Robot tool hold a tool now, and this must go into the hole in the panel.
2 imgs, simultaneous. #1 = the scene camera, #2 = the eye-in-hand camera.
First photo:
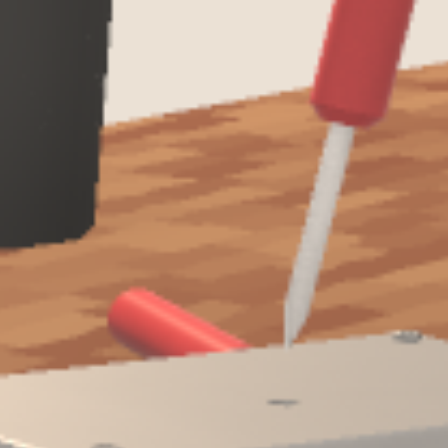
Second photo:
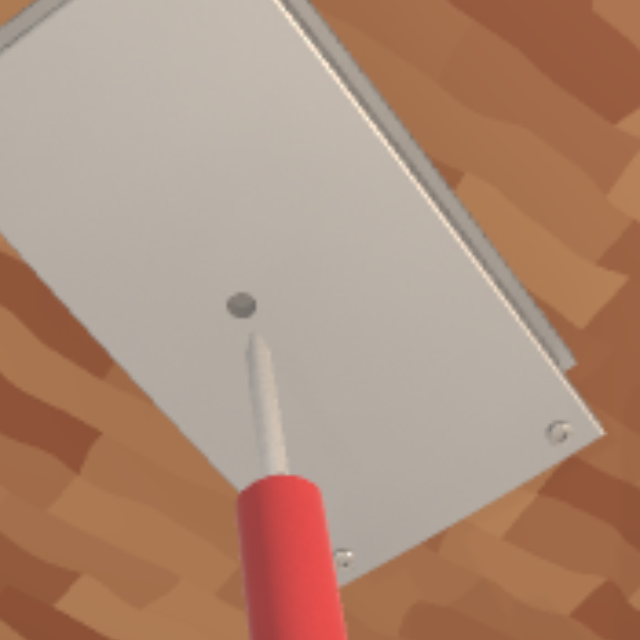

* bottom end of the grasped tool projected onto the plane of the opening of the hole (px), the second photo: x=254, y=306
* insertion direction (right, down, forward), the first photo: [-0.03, 0.95, 0.32]
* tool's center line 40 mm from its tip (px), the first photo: x=360, y=55
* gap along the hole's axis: 7 mm

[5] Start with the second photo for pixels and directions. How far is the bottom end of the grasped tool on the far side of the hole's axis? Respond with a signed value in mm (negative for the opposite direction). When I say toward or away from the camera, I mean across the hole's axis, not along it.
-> 0
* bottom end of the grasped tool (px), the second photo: x=254, y=329

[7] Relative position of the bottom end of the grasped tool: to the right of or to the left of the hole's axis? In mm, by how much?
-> right, 2 mm

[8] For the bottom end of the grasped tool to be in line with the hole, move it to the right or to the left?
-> left
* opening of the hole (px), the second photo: x=241, y=305
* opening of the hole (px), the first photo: x=282, y=402
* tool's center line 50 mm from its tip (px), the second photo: x=295, y=618
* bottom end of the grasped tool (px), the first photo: x=286, y=350
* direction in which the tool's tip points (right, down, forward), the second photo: [-0.07, -0.50, 0.86]
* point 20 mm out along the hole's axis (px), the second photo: x=240, y=380

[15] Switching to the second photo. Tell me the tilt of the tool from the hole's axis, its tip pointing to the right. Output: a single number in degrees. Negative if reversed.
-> -6
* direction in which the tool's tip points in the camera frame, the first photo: [-0.21, 0.95, 0.24]
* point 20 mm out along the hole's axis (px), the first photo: x=295, y=255

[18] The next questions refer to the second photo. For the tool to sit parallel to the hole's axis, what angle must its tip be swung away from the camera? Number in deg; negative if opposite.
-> 10

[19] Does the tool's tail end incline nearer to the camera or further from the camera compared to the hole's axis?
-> further
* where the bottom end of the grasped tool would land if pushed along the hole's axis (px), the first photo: x=281, y=399

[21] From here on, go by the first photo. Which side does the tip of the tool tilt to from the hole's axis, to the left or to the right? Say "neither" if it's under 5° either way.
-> left
